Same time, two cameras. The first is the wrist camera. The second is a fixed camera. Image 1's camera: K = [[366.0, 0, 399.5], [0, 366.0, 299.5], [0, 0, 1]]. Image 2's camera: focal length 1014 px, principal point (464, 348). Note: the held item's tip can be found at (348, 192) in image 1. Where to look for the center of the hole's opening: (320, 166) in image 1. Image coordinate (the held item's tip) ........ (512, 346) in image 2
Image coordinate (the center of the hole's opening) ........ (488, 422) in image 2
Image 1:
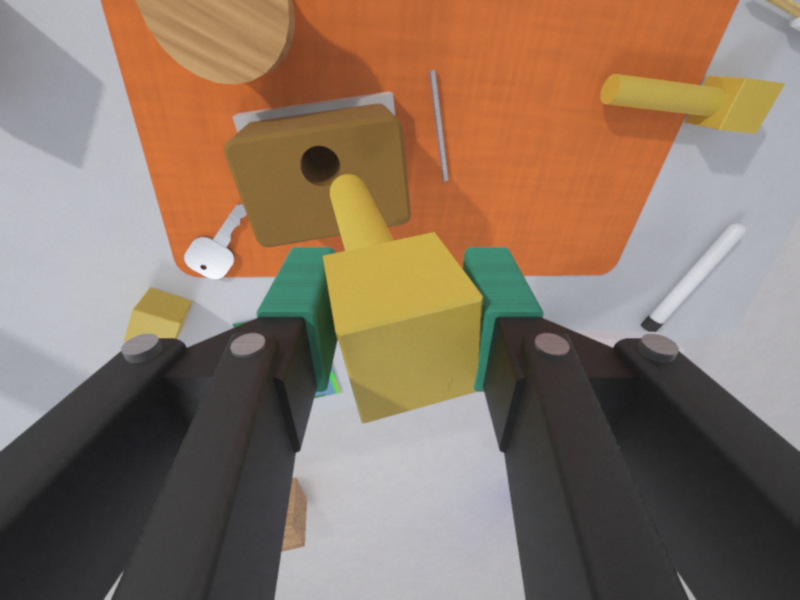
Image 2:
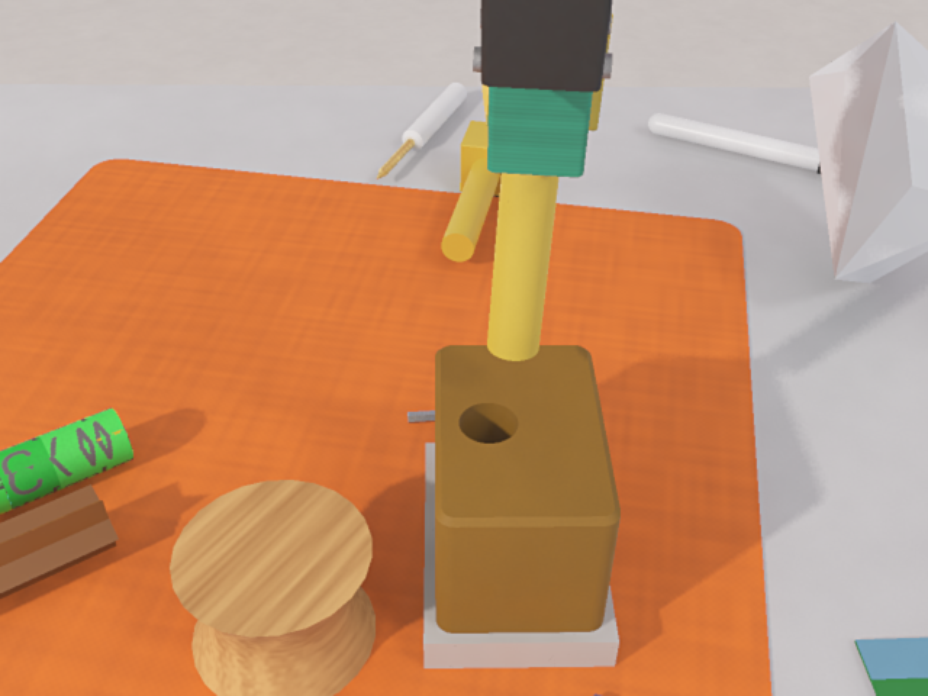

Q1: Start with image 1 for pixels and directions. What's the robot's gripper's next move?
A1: Swing the held item's tail end 5 degrees to the left and 2 degrees toward the top of the picture, pivoting on its leading end. Move the held item 10 mm to the left and 5 mm toward the top of the picture. Then slide it straight in.
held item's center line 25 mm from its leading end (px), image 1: (359, 220)
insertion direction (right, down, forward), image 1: [-0.16, -0.55, 0.82]
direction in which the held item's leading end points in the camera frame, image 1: [-0.25, -0.57, 0.78]
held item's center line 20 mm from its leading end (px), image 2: (519, 279)
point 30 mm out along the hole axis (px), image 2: (492, 333)
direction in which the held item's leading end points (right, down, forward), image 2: [-0.06, 0.83, 0.56]
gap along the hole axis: 19 mm
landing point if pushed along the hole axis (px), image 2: (509, 399)
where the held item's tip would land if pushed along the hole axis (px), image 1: (346, 178)
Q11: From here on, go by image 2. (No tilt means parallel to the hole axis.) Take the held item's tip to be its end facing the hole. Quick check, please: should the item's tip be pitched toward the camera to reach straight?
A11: No
